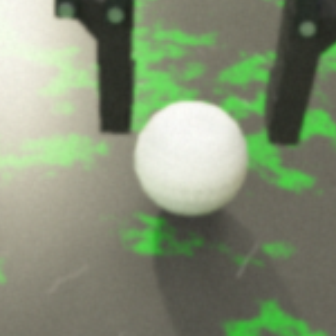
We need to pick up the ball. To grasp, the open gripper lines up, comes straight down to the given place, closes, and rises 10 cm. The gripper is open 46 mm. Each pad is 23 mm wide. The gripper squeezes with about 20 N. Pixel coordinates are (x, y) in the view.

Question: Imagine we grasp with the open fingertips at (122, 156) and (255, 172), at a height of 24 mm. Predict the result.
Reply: It's held firmly, and lifts cleanly.
